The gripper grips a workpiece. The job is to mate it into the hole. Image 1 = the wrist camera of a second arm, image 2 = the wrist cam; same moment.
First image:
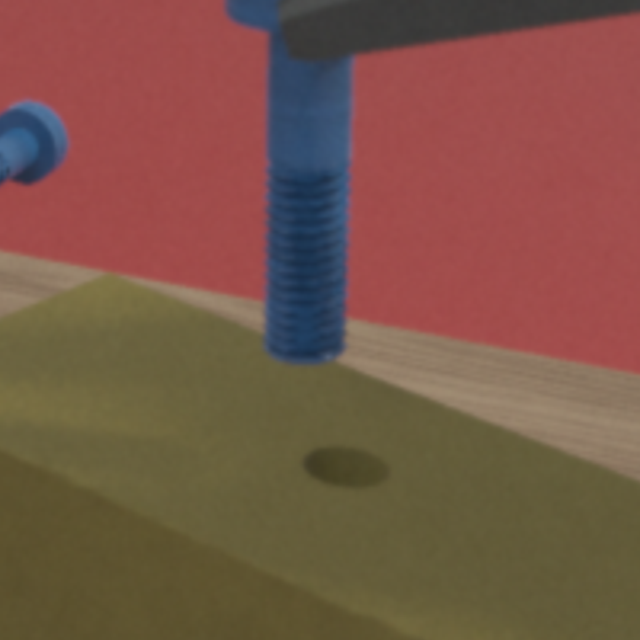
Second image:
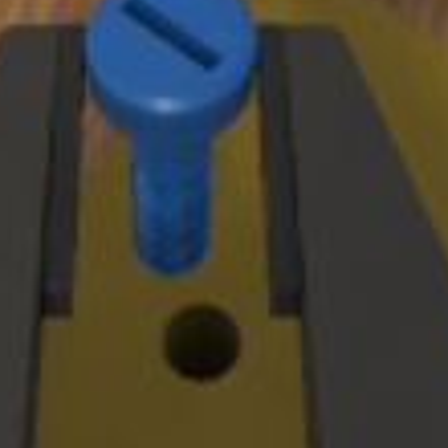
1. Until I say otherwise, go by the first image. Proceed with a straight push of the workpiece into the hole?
No. Swing the workpiece's top 6 degrees right, pivoting on its leading end. Move the workpiece 5.4 mm right and 3.7 mm away from the camera. Then guide it straight in.
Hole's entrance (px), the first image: (346, 467)
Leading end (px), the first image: (304, 349)
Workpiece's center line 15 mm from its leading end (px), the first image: (307, 198)
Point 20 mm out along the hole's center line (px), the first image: (372, 279)
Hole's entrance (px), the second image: (201, 342)
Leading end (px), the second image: (171, 243)
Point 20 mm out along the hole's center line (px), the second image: (202, 273)
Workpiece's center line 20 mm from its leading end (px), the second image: (171, 143)
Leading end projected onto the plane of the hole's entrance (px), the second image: (172, 291)
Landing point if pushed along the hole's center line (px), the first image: (288, 477)
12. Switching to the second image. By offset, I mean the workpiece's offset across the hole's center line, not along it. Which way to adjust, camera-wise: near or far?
Near.
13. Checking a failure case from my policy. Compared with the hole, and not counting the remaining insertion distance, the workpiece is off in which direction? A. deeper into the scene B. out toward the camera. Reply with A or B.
A
